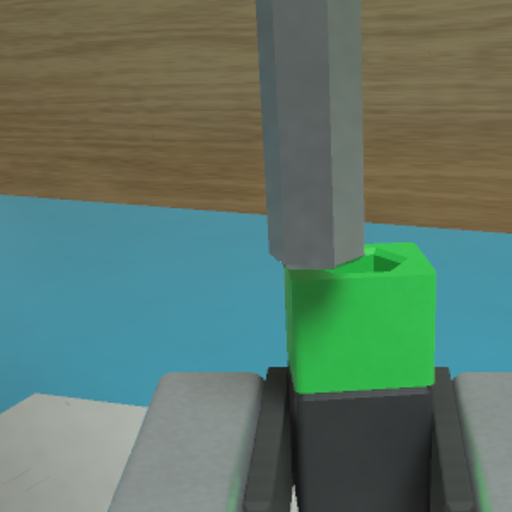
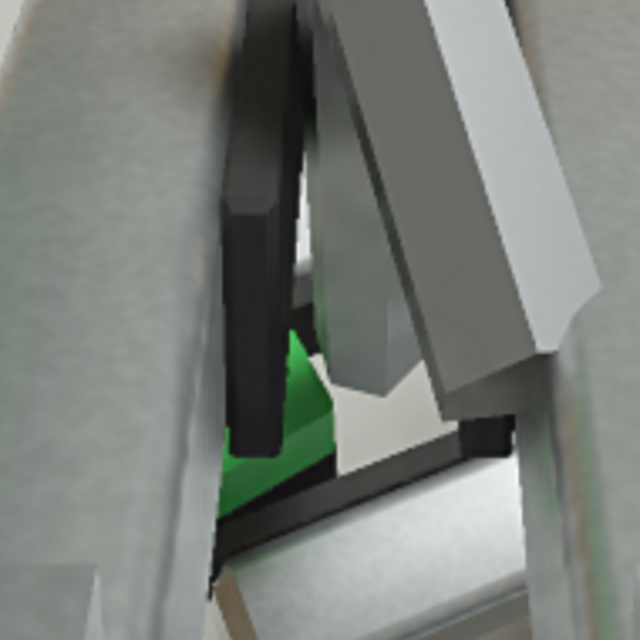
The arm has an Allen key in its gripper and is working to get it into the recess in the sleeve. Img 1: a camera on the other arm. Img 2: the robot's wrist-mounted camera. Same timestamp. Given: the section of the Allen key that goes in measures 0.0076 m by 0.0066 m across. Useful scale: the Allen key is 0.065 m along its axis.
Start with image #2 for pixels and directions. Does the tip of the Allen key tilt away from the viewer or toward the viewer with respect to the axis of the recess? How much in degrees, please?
away, 0.4°
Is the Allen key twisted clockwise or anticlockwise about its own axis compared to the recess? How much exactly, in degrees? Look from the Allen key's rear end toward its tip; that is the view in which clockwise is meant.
clockwise, 14.7°
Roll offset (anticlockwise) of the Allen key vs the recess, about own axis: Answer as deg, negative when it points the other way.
-14.7
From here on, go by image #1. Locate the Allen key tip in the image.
(316, 259)
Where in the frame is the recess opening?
(356, 260)
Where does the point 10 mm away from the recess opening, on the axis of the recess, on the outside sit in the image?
(355, 145)
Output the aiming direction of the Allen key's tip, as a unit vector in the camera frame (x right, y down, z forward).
[0.02, 0.92, 0.40]
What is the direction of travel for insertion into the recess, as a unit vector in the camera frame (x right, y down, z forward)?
[0.01, 0.92, 0.40]
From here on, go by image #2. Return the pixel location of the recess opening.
(223, 372)
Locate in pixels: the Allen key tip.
(369, 347)
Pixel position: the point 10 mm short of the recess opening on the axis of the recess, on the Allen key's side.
(213, 326)
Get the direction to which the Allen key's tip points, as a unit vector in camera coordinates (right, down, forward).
[-0.05, 0.46, 0.89]
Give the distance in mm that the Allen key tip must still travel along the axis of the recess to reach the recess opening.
3 mm
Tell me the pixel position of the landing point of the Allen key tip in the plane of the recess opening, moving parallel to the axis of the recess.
(369, 359)
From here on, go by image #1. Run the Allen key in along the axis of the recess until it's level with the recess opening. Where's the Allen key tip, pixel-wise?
(317, 292)
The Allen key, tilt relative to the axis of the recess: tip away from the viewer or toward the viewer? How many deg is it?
away, 0.1°
